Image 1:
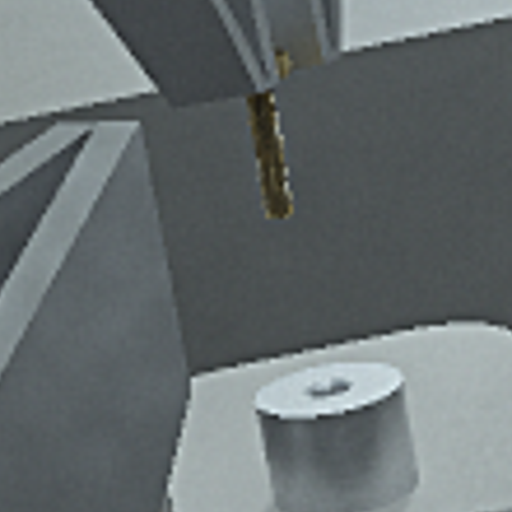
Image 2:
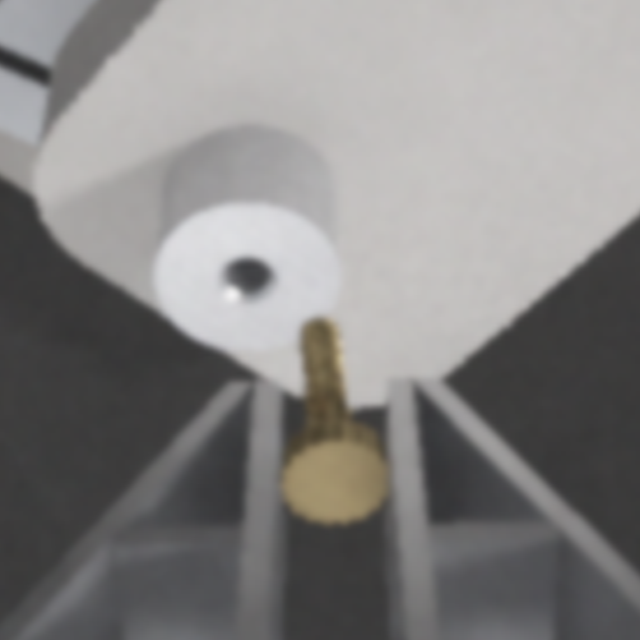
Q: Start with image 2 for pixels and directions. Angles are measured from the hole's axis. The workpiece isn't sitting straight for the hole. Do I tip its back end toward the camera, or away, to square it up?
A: Away
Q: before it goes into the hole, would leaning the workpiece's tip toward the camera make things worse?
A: no
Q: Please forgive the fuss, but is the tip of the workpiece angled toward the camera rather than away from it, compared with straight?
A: No
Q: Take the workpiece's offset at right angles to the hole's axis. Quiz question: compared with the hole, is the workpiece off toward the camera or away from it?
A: Toward it
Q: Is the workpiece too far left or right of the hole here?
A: right
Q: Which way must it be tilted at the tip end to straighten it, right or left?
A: right
